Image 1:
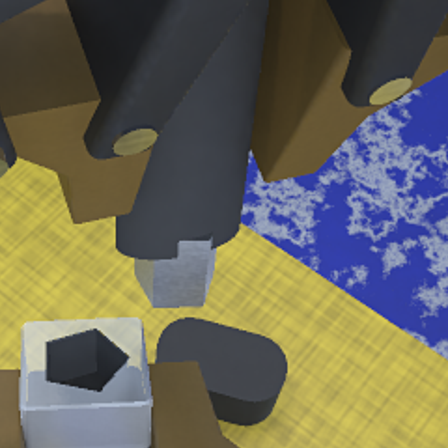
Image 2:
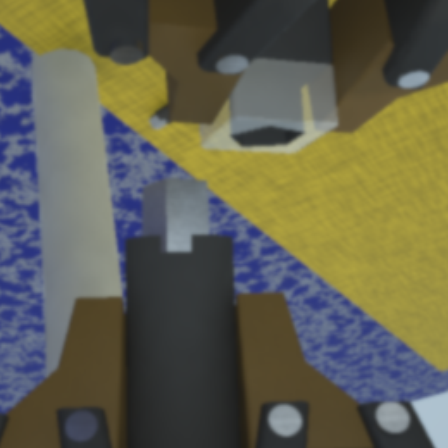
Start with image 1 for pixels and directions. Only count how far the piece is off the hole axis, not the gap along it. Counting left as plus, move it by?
13.4 mm
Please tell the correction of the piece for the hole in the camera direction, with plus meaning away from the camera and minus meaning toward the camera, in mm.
-8.4 mm
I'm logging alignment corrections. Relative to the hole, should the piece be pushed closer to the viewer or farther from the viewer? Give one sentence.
It should be pushed closer to the viewer.
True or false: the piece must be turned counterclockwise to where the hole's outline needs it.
False
